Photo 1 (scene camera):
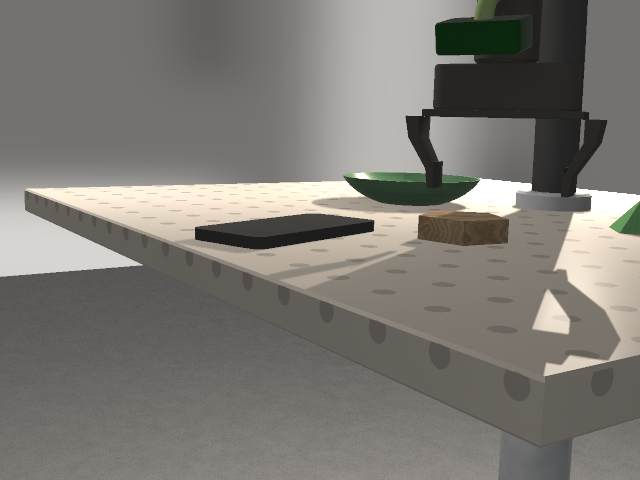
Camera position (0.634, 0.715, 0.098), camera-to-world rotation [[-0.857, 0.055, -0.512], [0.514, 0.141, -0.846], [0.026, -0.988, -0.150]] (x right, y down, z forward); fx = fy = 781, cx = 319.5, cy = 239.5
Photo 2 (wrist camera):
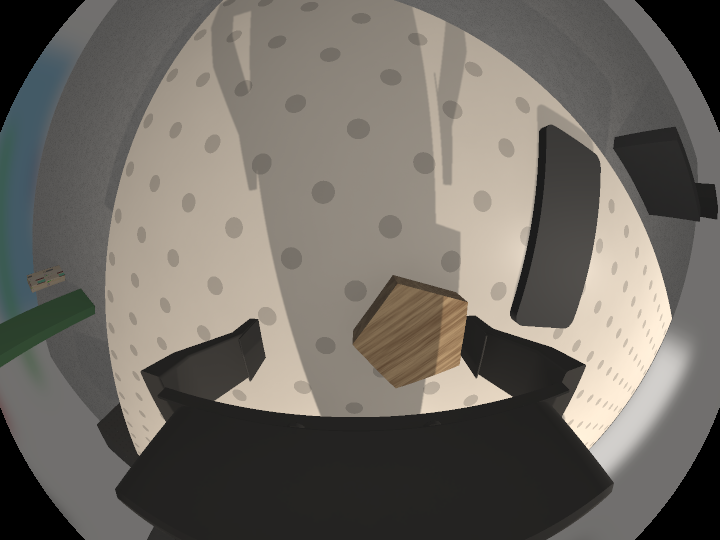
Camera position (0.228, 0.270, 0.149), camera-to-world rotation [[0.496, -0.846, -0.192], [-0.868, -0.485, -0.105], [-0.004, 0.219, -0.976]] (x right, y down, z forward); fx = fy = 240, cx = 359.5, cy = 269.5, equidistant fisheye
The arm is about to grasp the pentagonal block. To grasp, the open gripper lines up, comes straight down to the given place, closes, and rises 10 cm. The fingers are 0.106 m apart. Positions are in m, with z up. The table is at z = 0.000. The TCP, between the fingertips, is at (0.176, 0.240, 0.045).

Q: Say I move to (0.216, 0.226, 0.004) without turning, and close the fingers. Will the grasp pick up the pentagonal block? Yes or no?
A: No
